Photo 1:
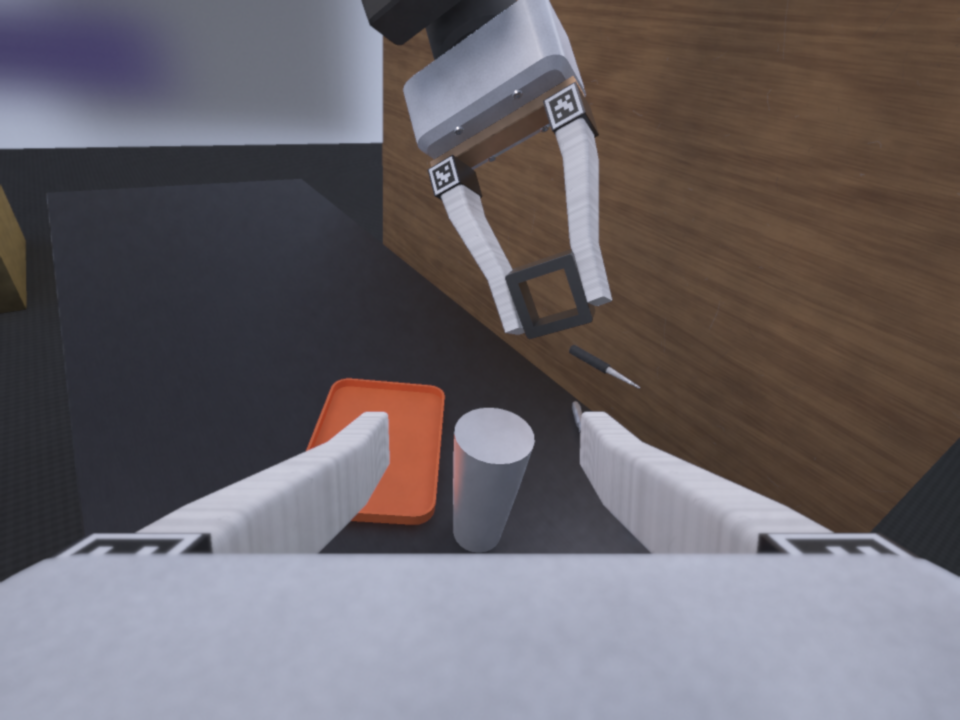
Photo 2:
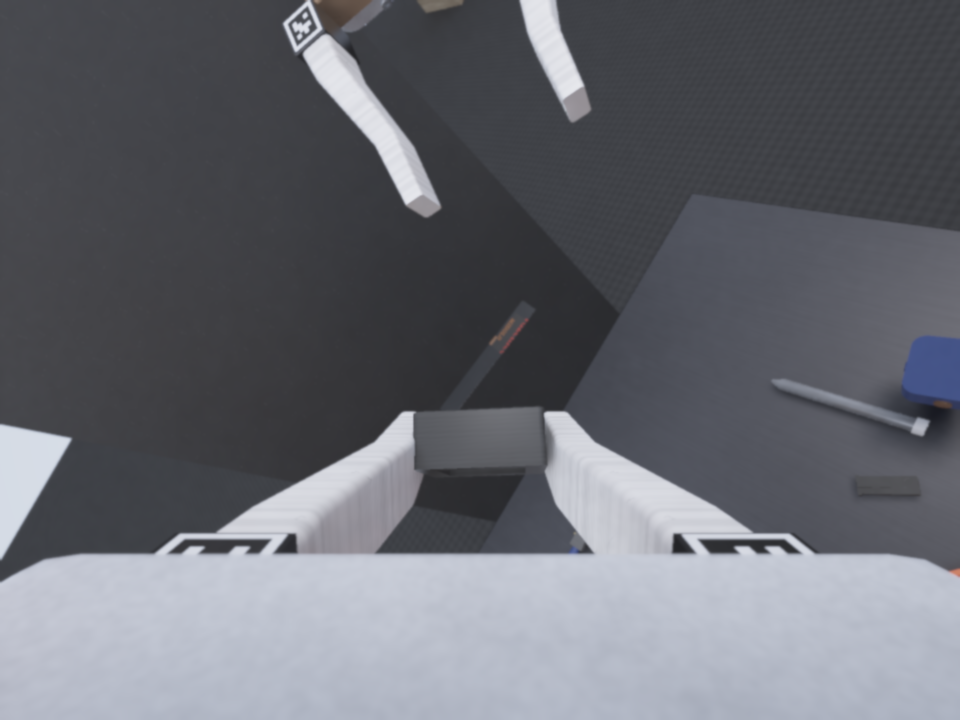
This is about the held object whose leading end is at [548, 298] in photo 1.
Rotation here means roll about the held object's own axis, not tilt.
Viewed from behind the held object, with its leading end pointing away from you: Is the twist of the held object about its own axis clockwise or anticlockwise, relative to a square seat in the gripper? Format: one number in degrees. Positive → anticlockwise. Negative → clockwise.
+5
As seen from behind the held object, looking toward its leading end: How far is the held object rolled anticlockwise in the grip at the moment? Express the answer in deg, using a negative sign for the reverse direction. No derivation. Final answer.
+5
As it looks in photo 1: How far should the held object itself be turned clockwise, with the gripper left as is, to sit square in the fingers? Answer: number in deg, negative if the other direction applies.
-5
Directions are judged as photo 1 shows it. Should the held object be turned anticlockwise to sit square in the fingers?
Yes
